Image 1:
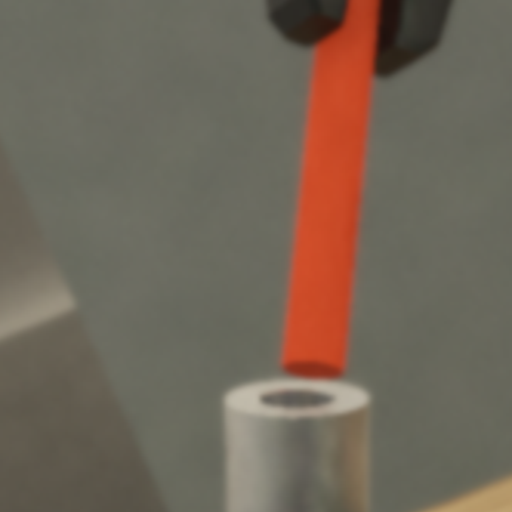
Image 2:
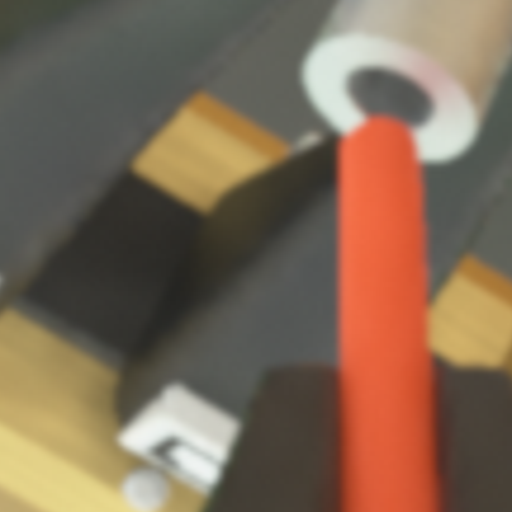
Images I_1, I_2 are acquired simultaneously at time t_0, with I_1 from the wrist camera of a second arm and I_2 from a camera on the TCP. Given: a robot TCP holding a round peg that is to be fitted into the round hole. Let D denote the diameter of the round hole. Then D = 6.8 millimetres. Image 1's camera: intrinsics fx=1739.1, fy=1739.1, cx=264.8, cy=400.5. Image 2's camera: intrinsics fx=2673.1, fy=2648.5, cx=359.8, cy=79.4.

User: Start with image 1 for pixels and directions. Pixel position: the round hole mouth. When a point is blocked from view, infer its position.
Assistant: [296, 397]

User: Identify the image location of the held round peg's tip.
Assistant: [313, 370]

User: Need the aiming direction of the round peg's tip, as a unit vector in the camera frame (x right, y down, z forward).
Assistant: [-0.10, 0.95, -0.29]

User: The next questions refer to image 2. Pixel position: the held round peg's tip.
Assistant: [380, 152]

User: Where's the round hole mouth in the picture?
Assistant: [389, 99]

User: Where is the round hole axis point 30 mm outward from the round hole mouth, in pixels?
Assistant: [223, 432]

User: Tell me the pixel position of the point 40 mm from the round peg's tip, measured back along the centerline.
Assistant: [388, 468]

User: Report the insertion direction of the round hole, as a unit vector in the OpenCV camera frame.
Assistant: [0.37, -0.72, 0.59]

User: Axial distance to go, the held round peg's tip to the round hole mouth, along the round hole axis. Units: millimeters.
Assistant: 3.0 mm

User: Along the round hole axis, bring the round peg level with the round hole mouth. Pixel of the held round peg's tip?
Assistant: [395, 122]

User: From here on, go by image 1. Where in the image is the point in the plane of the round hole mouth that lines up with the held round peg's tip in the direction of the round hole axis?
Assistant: [313, 403]

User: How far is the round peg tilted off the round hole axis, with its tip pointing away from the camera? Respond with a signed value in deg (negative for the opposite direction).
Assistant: -32

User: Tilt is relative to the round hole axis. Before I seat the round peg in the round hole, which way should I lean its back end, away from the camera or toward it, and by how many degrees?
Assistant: Toward the camera, by 32 degrees.

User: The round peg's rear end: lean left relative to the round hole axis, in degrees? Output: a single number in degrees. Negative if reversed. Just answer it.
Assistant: -6

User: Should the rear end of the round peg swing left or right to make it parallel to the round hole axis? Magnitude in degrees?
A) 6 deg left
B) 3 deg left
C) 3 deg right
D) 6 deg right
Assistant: A

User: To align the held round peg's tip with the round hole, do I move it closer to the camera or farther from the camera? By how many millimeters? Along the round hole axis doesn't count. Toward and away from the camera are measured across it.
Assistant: farther, 1.9 mm

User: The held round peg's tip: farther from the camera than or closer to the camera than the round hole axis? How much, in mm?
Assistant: closer, 1.9 mm

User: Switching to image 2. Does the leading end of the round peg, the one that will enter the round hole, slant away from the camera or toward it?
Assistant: away

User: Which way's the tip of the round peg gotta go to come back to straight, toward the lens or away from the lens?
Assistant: Toward
